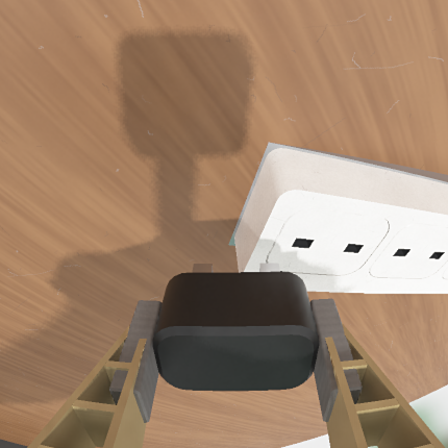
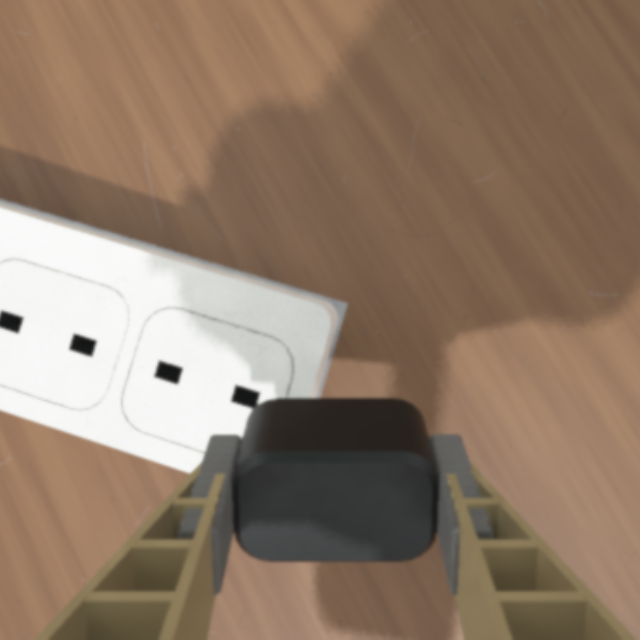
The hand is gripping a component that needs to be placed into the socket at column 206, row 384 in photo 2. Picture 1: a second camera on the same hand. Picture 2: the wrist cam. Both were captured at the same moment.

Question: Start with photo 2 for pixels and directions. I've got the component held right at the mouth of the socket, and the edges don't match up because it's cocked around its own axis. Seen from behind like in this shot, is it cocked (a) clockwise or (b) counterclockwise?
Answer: b
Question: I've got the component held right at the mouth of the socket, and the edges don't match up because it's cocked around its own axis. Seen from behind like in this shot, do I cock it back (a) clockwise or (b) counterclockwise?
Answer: a
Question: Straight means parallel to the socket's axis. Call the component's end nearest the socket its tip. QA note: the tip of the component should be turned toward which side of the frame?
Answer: Right
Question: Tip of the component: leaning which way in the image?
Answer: Left
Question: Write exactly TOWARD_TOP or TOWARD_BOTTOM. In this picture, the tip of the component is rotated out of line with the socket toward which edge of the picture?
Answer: TOWARD_TOP
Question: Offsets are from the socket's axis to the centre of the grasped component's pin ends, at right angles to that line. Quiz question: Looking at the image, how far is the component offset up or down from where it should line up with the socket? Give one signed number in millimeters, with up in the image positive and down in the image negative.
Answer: -3.4 mm
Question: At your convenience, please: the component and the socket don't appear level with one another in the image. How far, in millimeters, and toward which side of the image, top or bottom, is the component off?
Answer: Toward the bottom, 3.4 mm
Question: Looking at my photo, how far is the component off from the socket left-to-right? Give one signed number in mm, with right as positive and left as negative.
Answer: +35.3 mm
